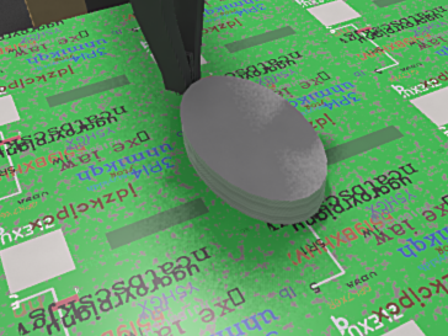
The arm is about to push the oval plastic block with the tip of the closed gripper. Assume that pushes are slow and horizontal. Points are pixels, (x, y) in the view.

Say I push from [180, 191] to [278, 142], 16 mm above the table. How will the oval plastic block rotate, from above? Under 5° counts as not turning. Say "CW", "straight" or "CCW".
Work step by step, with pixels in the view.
In the view, it goes mostly right.
The center of mass is at [250, 143]. Projected to the push's height, it's at [250, 137].
The push's line passes below the center of mass.
Pushing right, below the center of mass, turns it counterclockwise.
Answer: CCW
